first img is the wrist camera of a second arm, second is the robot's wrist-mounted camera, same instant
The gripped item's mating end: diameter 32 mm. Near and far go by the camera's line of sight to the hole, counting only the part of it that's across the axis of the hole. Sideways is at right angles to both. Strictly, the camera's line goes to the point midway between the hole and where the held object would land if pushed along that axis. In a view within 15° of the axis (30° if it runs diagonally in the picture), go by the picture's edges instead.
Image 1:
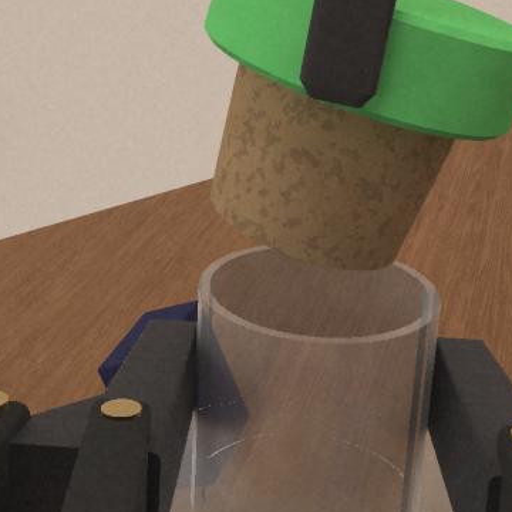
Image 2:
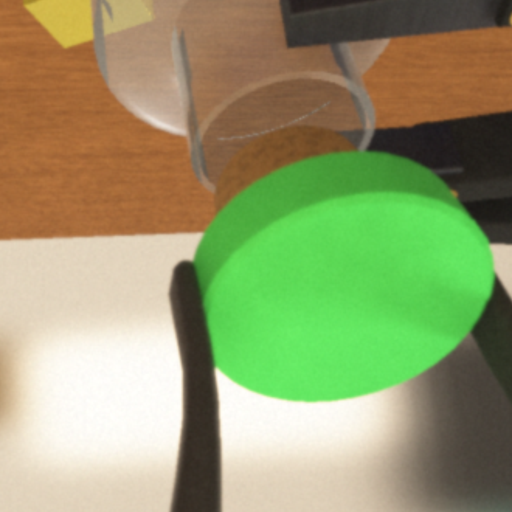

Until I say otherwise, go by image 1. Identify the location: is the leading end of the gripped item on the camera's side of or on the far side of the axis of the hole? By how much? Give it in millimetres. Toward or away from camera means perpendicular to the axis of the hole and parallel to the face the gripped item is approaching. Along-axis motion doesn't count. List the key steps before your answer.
Image 1: leading end at x=303, y=221, hole at x=318, y=287
Image 2: leading end at x=287, y=191, hole at x=280, y=144
Let g be the gap along the axis, d the offset away from image 1's camera, and s the offset to the right in image 1
s ≈ -2.9 mm
In image 1 it looks 9.3 mm out along the axis: 0.92 g + 0.4 d = 9.3
In image 2 it looks -1.1 mm across the axis (right is positive): -0.95 d + 0.31 s = -1.1
Solving: g = 10.0 mm, d = 0.2 mm
So: far side, 0.2 mm
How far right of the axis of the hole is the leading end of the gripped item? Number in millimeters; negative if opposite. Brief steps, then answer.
Leading end at x=303, y=221, hole at x=318, y=287
Gap along the axis ≈ 10.1 mm
Pushed straight in, it lands at x=299, y=285
Its miss has a component of 19.7 px left
Scale that way ≈ 6.69 px/mm
Offset = 19.7 / 6.69 = 2.9 mm
So: -2.9
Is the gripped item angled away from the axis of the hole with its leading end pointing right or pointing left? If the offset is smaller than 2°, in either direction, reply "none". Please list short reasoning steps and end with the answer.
Leading end at x=303, y=221
10 mm back along its center line: x=325, y=160
If it were straight, that would be at x=307, y=156
The difference has a component of 17.8 px right
At about 6.94 px/mm, that's 17.8 / 6.94 = 2.6 mm
Its back end leans asin(2.6 / 10) = 15° that way, so its leading end points left
So: left
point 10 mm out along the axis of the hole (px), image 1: x=323, y=224
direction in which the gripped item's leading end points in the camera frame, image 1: [-0.31, 0.91, 0.27]
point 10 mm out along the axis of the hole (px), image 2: x=290, y=181
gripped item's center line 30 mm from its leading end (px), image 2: x=332, y=291
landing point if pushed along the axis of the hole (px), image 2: x=277, y=155
